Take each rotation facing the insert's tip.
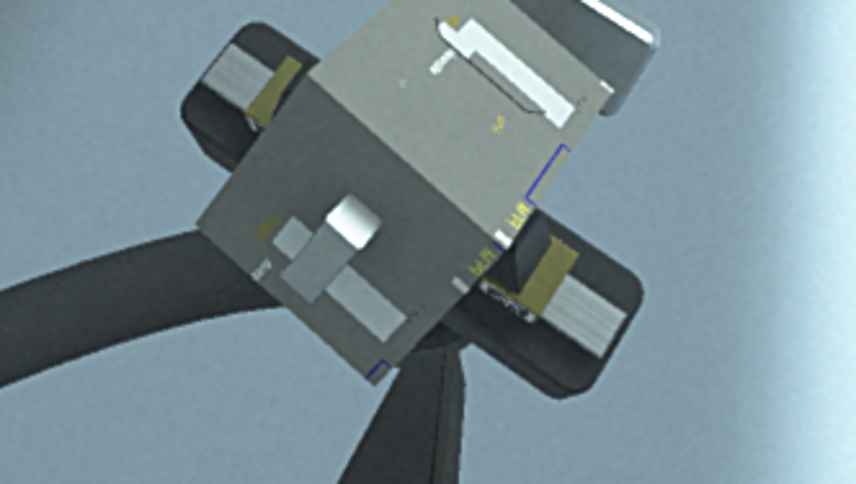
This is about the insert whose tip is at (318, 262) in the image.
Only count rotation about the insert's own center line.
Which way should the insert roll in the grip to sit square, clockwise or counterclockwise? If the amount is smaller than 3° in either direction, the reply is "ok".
Counterclockwise
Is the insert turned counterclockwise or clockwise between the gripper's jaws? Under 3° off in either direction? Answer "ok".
Clockwise
